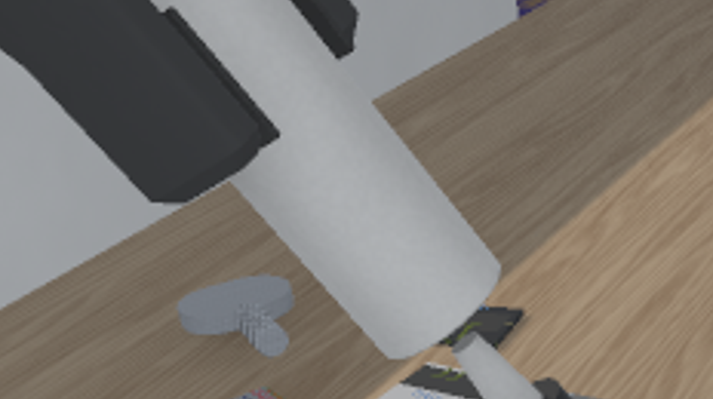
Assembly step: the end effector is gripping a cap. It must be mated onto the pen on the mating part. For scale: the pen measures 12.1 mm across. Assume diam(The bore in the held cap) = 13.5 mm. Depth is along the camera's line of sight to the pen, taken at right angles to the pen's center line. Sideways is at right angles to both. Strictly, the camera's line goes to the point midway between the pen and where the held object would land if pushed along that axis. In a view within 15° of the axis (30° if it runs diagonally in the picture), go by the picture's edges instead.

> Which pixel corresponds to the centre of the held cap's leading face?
(443, 310)

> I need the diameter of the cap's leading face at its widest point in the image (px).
146 px

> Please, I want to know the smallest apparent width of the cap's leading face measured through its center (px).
45 px

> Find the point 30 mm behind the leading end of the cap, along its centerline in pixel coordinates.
(257, 89)

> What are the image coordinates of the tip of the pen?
(464, 342)

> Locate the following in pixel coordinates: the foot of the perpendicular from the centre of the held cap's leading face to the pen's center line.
(439, 313)

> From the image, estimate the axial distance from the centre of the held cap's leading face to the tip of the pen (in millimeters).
4.5 mm

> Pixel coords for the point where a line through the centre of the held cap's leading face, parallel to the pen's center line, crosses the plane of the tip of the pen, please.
(468, 339)
